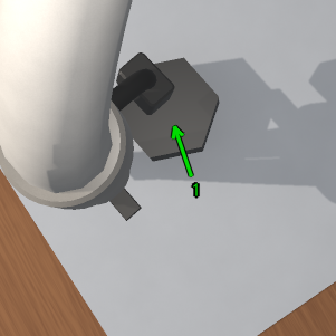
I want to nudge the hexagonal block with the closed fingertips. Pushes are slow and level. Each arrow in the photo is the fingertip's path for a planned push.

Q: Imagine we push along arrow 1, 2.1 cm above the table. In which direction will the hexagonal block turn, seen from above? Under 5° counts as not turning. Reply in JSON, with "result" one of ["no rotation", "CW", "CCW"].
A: {"result": "no rotation"}
